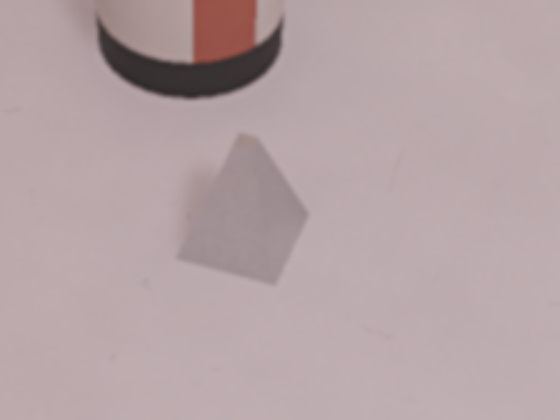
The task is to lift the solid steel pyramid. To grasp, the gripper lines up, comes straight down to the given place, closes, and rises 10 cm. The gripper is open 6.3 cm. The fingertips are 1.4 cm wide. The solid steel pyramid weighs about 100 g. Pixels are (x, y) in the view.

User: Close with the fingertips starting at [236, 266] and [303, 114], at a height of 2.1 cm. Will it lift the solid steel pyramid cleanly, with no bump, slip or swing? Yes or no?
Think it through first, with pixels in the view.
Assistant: Way in: clear.
The fingers overlap it by 1.6 cm from their tips.
Width at the pads: 1.5 cm
Once gripped, the pads press on it about 20° from head-on.
Weight: about 100 g
Center of mass: [243, 208], 0.4 cm horizontally from the middle of where it's gripped
The pads can hold that.
Answer: Yes
